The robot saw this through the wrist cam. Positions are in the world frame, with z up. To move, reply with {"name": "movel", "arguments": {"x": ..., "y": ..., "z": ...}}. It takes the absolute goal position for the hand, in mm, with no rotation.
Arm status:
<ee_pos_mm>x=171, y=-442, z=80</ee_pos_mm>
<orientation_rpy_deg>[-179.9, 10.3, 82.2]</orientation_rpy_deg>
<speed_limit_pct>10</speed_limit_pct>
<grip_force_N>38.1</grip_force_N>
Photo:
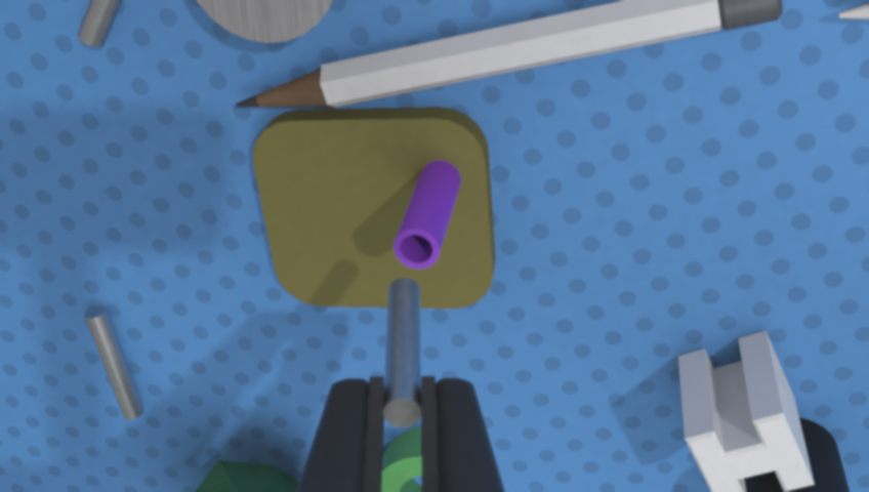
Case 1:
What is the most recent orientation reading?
[-179.9, 10.3, 82.2]
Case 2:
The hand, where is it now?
x=171, y=-442, z=80
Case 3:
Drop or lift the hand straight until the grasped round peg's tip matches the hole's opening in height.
{"name": "movel", "arguments": {"x": 171, "y": -442, "z": 67}}
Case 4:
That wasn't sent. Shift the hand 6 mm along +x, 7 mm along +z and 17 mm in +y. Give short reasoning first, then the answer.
Now at x=171, y=-442, z=80
Move by x=6, y=17, z=7
x: 171 + 6 = 177
y: -442 + 17 = -425
z: 80 + 7 = 87
Answer: {"name": "movel", "arguments": {"x": 177, "y": -425, "z": 87}}
